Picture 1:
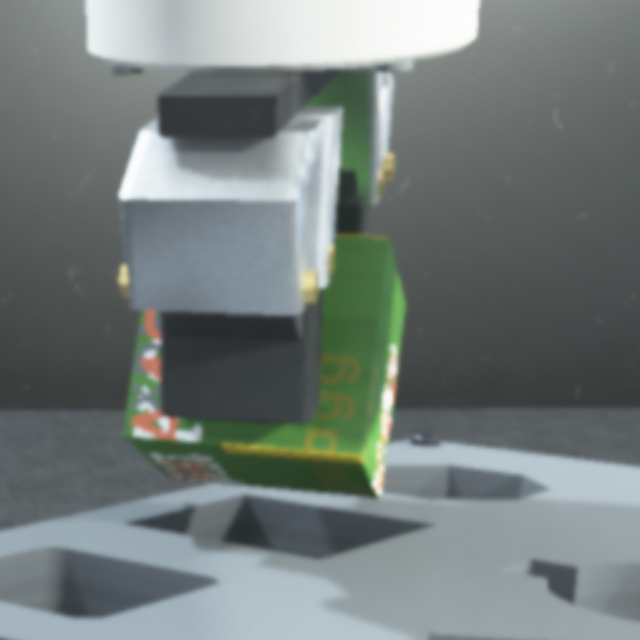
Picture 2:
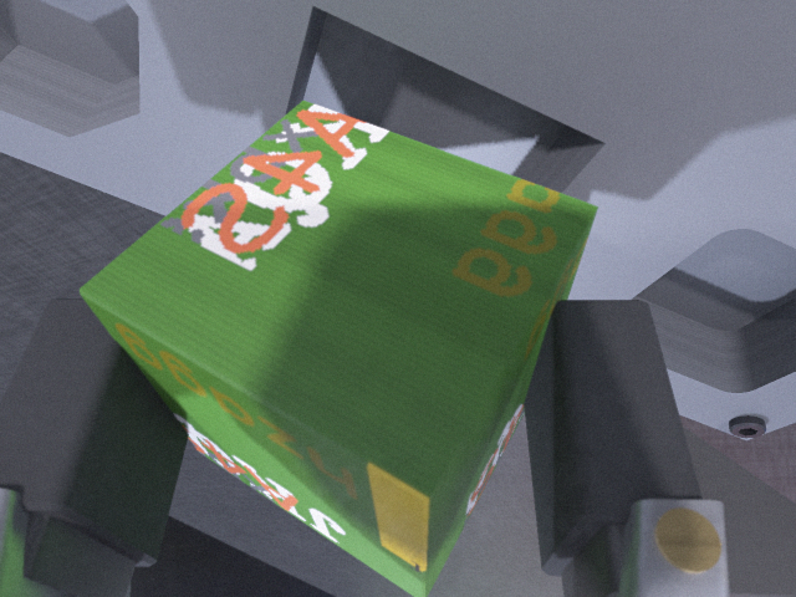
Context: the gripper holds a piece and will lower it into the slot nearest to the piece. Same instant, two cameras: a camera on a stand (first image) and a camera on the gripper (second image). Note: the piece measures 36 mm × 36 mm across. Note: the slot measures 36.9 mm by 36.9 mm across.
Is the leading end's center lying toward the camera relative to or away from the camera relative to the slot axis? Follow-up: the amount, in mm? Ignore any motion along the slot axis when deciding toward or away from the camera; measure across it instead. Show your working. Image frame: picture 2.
Picture 2: leading end at [434, 257], slot at [408, 184]
Picture 1: leading end at [256, 469], slot at [279, 524]
Let g be the gap along the axis, d the offset away from picture 2's camera, and s the offset to the right in picture 2
s ≈ 5.8 mm
In picture 2 it looks 8.3 mm out along the axis: 0.69 g + 0.72 d - 0.04 s = 8.3
In picture 1 it looks 8.6 mm out along the axis: 0.98 g + 0.06 d - 0.19 s = 8.6
Solving: g = 9.7 mm, d = 2.5 mm
So: 2.5 mm away

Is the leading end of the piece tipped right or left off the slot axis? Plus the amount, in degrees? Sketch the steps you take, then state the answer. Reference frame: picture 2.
Leading end at [434, 257]
30 mm back along its center line: [294, 441]
If it were straight, that would be at [386, 477]
The difference has a component of 98.5 px left
At about 9.59 px/mm, that's 98.5 / 9.59 = 10.3 mm
Its tail end leans asin(10.3 / 30) = 20° that way, so its leading end points right
So: 20 degrees right

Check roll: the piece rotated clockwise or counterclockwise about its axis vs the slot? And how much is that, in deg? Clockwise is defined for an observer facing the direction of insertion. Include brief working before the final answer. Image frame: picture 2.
Across its leading end, its midline runs from [324, 209] to [563, 313]
Matched to the slot, that would run from [326, 175] to [543, 340]
So it's rolled about 23° counterclockwise
So: 23 degrees counterclockwise
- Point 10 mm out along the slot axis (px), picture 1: [283, 463]
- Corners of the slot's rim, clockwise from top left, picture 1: [120, 523], [245, 494], [436, 524], [319, 560]
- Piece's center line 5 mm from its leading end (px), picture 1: [260, 438]
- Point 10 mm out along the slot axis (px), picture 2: [393, 236]
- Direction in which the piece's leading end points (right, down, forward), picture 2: [0.53, -0.68, 0.51]
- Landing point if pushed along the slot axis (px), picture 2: [445, 206]
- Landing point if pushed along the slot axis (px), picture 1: [252, 528]

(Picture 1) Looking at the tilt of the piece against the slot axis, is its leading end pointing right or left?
Left
